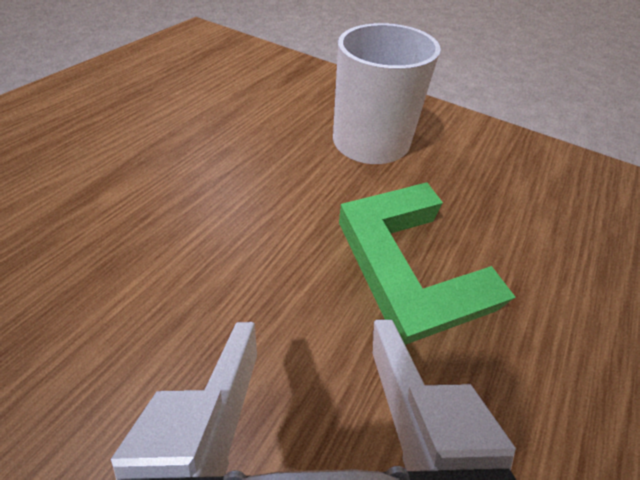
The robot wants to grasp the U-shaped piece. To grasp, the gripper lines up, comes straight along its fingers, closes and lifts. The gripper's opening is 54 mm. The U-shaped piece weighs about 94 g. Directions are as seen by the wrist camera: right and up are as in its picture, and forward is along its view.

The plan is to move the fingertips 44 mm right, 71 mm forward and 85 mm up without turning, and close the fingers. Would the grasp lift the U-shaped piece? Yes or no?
No

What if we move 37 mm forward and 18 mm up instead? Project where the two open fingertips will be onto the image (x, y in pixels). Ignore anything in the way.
(269, 287) and (361, 286)

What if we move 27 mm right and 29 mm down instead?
(314, 403) and (430, 400)

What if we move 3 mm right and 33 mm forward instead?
(273, 319) and (367, 318)
